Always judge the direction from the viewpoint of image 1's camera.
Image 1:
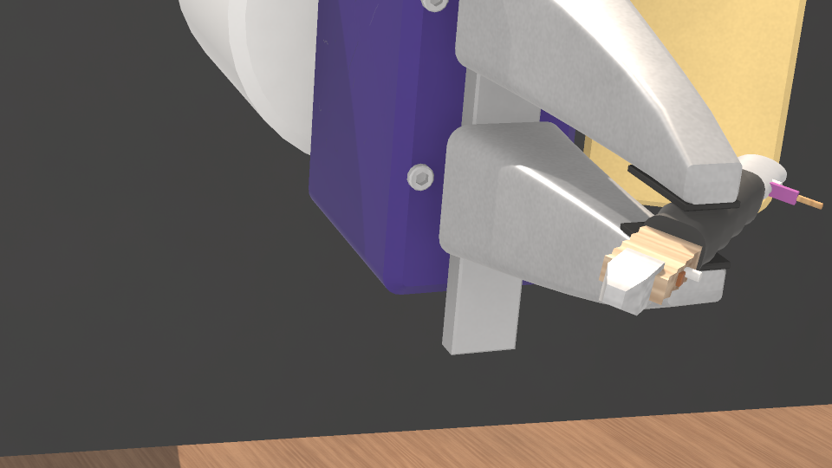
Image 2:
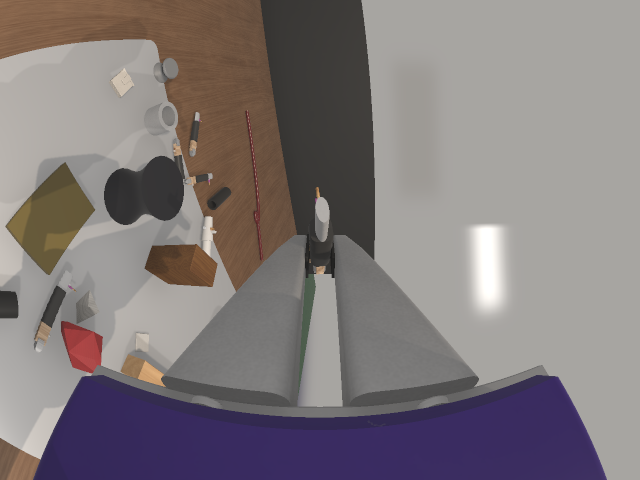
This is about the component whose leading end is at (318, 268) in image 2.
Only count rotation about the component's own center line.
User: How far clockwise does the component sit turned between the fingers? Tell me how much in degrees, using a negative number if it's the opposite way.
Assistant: 7
